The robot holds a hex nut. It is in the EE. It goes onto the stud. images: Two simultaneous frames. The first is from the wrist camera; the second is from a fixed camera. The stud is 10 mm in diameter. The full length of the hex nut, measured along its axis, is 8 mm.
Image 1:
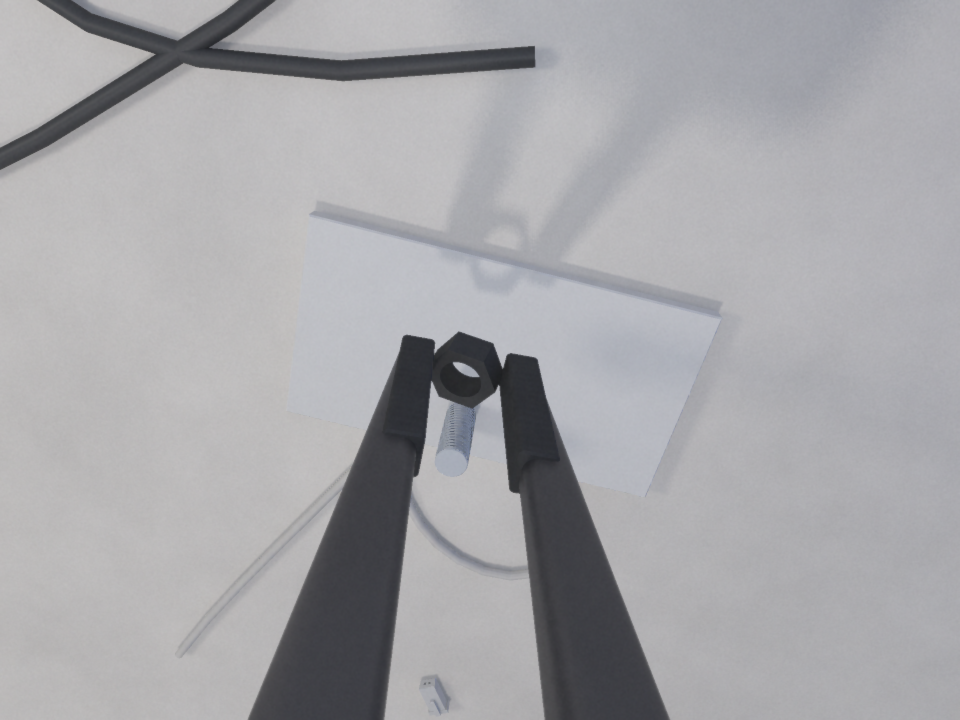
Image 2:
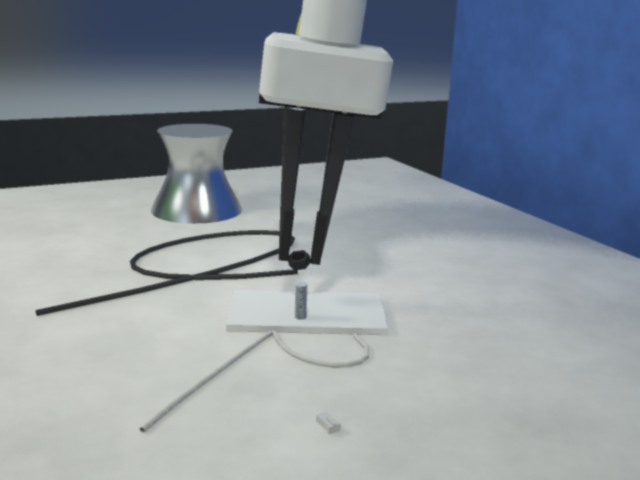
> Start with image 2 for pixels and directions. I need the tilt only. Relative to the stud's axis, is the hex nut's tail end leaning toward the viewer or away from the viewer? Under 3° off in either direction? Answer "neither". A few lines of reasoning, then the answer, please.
If it were straight, the hex nut would be seen about 69° from end-on
It's seen about 54° from end-on
Its tail end leans 69 - 54 = 15° toward the viewer, so its leading end points away from the viewer
Answer: Toward

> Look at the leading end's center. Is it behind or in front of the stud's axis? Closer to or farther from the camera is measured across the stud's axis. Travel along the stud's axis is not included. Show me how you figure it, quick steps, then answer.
Image 2: leading end at (299, 264), stud at (301, 283)
Image 1: leading end at (470, 360), stud at (451, 463)
Let g be the gap along the axis, d the offset away from image 2's camera, and s the offset to the right in image 2
s ≈ -1.7 mm
In image 2 it looks 16.0 mm out along the axis: 0.92 g + 0.39 d = 16.0
In image 1 it looks -26.8 mm out along the axis: 0.57 g - 0.82 d + 0.03 s = -26.8
Solving: g = 2.8 mm, d = 34.5 mm
Answer: Behind
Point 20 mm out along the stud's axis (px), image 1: (442, 507)
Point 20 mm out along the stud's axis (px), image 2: (302, 259)
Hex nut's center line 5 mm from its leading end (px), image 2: (298, 259)
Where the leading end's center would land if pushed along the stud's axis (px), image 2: (299, 267)
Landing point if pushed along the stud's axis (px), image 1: (471, 355)
